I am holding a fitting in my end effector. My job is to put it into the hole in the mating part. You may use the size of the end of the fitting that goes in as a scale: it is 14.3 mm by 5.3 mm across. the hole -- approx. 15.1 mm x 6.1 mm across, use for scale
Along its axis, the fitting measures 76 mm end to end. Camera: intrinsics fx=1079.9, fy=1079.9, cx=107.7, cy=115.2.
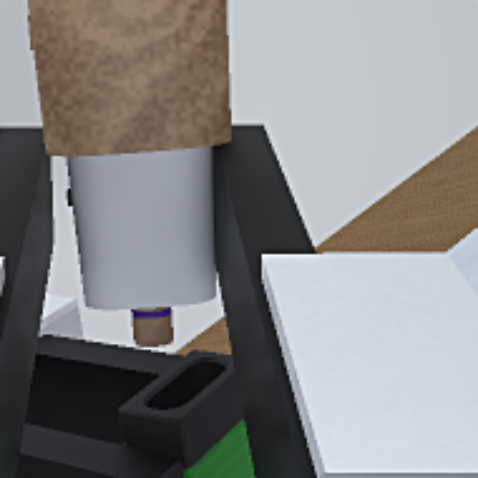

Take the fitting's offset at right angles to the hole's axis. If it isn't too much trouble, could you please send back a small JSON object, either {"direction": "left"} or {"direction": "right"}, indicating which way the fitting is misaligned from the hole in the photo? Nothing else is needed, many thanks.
{"direction": "left"}
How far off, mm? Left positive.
3.3 mm
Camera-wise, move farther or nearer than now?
Farther
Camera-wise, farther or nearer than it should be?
Nearer
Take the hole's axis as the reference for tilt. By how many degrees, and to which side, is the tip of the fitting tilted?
6° to the left
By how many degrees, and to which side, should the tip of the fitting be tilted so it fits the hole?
6° to the right
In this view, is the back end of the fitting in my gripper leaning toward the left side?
No
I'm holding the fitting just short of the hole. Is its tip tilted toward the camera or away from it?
Toward the camera.
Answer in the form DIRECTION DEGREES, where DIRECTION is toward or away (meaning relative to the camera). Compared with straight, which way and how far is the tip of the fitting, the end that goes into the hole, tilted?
toward 7
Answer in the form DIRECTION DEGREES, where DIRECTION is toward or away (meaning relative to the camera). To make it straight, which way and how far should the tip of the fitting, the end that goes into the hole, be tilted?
away 7
